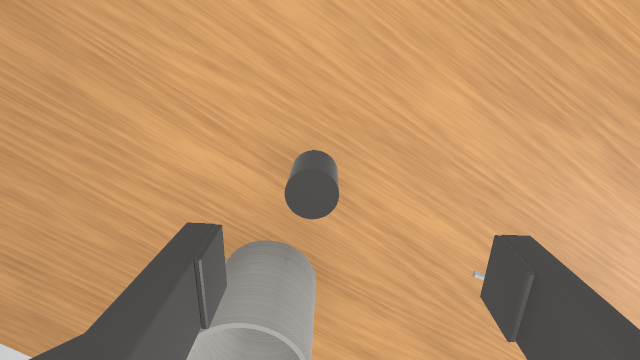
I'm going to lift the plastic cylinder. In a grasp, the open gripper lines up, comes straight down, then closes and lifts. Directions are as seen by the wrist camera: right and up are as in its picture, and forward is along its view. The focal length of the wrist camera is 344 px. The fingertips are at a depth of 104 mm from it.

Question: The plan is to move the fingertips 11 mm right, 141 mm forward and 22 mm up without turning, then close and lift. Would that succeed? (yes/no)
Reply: no

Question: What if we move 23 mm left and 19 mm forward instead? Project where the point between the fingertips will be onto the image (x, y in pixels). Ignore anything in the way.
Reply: (286, 248)

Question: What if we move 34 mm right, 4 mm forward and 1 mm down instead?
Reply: (460, 261)
